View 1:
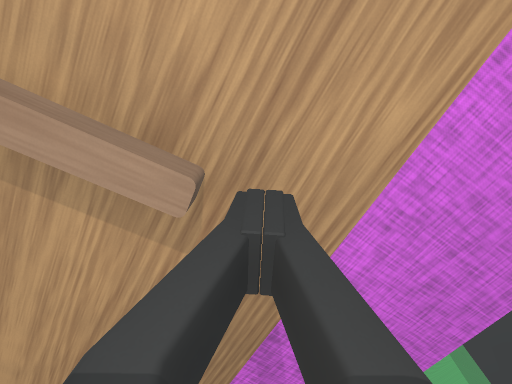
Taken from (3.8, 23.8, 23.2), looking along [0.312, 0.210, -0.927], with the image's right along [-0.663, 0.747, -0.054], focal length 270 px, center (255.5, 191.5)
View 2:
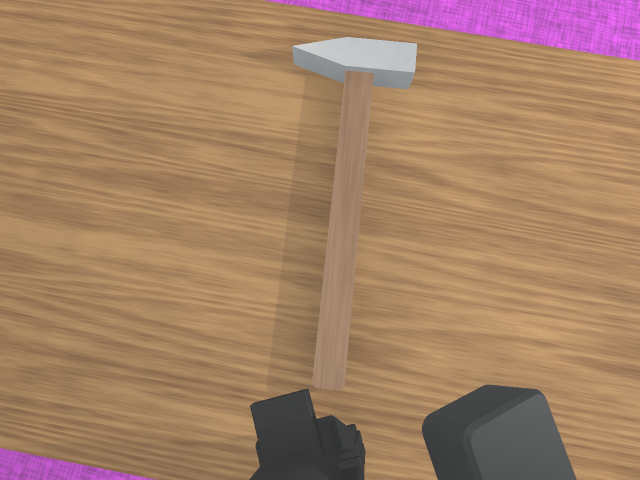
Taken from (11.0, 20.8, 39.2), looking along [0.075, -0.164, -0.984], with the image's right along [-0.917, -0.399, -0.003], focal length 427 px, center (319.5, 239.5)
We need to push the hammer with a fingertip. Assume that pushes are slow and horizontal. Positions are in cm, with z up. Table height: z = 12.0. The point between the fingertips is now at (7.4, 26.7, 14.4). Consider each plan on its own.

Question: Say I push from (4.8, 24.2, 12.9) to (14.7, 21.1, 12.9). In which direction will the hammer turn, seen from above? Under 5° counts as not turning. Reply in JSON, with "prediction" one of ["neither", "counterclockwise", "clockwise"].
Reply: {"prediction": "clockwise"}

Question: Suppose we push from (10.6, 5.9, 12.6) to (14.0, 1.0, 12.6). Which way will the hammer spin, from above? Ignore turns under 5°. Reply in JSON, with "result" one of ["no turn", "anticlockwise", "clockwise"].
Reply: {"result": "anticlockwise"}

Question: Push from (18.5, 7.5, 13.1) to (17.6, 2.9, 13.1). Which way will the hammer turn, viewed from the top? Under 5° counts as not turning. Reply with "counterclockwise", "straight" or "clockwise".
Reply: clockwise

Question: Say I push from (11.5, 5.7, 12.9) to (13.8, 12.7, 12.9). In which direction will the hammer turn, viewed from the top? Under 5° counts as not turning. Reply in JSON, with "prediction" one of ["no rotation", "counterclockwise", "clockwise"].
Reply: {"prediction": "clockwise"}

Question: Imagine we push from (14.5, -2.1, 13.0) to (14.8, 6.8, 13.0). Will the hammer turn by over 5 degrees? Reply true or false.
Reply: false
